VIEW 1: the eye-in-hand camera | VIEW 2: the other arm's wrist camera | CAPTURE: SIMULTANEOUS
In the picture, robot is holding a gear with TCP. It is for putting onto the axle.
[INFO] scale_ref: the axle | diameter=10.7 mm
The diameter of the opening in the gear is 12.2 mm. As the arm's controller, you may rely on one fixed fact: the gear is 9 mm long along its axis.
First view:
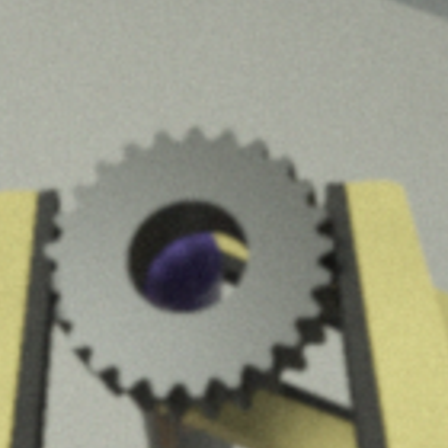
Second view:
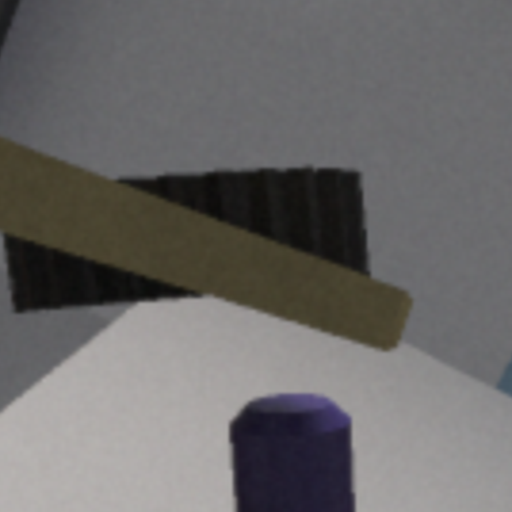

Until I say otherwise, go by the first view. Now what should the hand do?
Swing the gear's back end 9.4 degrees right, pivoting on its leading end. Move the gear 2.7 mm left and 8.5 mm away from the camera. Then slide it straight on.
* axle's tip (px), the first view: [175, 253]
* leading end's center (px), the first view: [202, 287]
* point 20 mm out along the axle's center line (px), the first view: [168, 174]
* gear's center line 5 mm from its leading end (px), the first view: [193, 269]
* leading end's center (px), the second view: [194, 297]
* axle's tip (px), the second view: [289, 403]
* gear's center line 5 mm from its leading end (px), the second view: [187, 234]
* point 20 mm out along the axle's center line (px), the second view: [275, 165]
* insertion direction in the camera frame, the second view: [0.02, 0.94, 0.35]
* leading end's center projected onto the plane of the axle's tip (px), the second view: [204, 421]
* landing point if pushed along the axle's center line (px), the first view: [203, 321]
